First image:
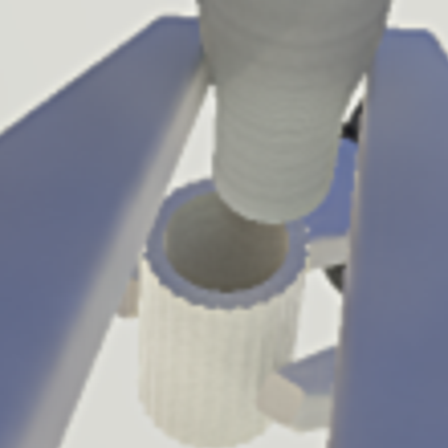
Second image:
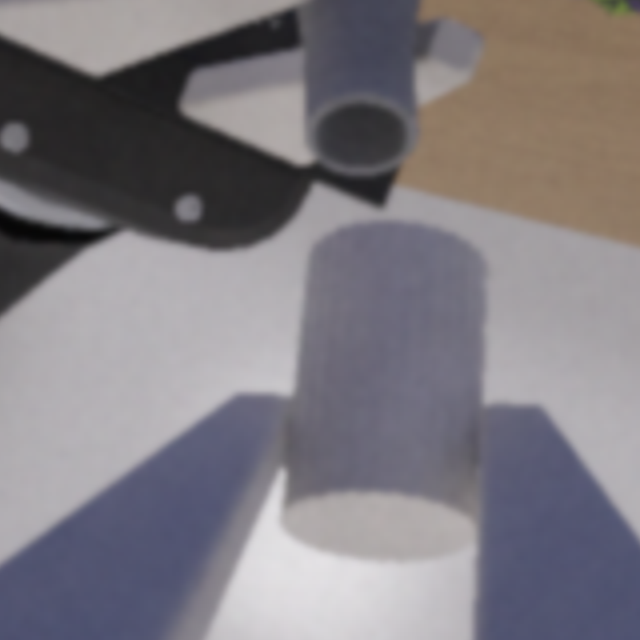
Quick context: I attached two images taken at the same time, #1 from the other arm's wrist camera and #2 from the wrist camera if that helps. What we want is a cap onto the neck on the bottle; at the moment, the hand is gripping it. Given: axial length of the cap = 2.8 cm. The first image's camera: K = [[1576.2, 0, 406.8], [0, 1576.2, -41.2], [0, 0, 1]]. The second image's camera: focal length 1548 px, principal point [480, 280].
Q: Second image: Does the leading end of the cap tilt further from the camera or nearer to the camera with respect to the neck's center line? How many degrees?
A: Nearer, 9.4 degrees
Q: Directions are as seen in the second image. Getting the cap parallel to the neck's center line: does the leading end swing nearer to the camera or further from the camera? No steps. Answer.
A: Further
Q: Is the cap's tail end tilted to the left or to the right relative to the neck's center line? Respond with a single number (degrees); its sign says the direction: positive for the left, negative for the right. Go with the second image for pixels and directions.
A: 5.8
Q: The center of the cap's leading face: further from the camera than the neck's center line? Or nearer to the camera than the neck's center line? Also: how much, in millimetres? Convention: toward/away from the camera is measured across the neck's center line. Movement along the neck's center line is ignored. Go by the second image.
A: Further, 2.4 mm
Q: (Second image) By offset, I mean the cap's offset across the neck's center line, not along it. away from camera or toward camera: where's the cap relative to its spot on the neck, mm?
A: away from camera, 2.4 mm
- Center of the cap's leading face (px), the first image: [226, 240]
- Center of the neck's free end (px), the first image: [272, 169]
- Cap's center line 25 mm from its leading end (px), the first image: [215, 367]
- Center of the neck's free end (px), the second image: [361, 136]
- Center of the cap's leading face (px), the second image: [398, 267]
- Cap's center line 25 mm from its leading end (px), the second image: [380, 497]
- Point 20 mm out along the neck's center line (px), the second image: [365, 281]
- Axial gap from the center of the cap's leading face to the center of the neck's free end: 16.3 mm
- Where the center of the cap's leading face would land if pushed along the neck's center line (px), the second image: [393, 151]
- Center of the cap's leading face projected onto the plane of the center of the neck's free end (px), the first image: [232, 168]
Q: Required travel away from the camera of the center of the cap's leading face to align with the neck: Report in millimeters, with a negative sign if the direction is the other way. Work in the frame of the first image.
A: 0.3
